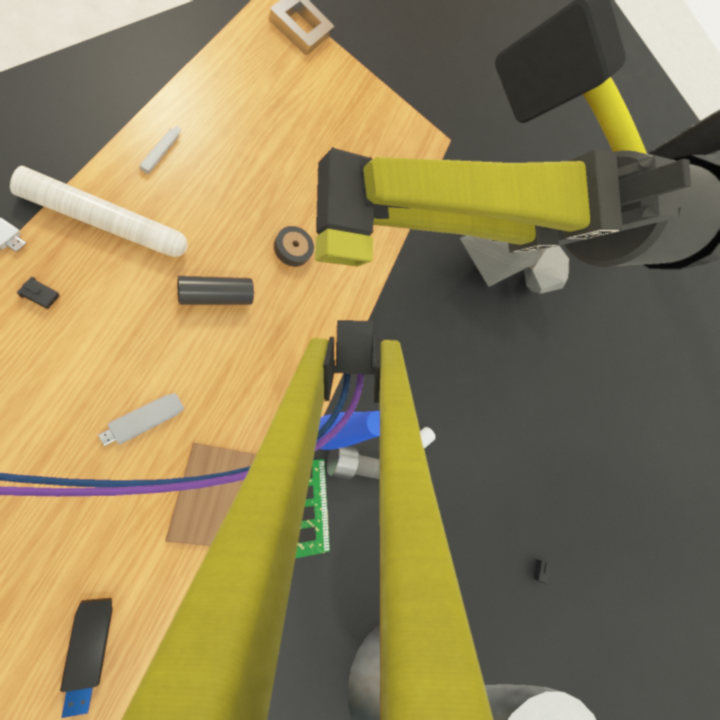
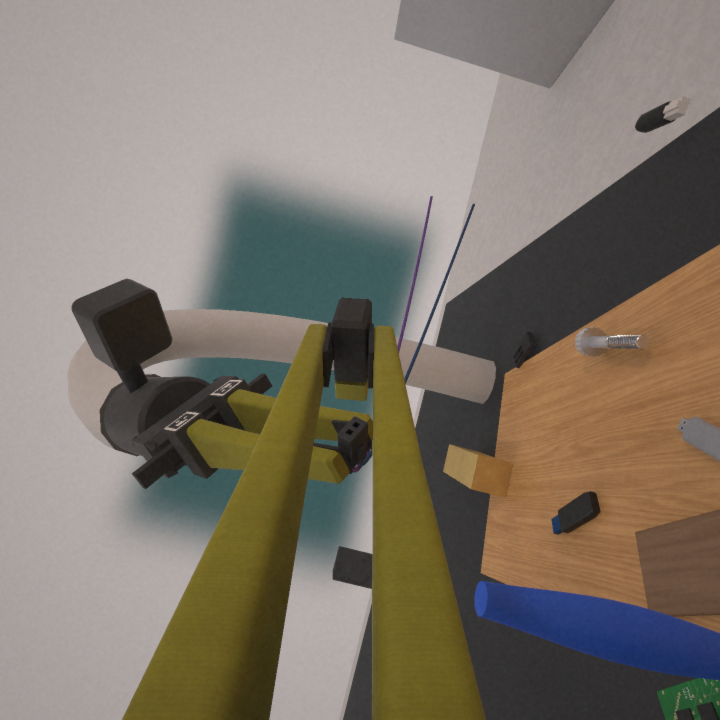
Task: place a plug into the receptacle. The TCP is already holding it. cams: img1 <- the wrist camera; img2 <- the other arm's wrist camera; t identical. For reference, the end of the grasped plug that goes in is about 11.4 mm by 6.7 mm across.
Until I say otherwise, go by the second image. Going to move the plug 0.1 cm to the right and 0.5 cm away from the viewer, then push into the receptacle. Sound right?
Not yet. Roll the plug 28° clockwise, as seen from its rear end. Then make that move, and guide it straight in.
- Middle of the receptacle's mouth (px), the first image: (343, 261)
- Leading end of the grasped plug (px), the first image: (355, 321)
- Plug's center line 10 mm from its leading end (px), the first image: (354, 352)
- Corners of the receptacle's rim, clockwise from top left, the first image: (321, 261), (330, 256), (366, 261), (355, 265)
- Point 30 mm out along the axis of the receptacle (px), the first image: (340, 357)
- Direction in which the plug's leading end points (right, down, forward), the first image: [0.03, -1.00, 0.02]
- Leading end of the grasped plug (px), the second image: (352, 428)
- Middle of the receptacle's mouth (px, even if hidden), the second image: (354, 385)
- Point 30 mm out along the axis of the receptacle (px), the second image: (355, 438)
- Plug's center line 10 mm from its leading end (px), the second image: (353, 445)
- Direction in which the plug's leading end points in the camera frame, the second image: [0.00, -0.77, -0.64]
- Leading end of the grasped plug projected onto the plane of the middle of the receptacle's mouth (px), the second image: (351, 394)
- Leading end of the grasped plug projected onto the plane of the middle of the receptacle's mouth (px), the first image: (357, 263)
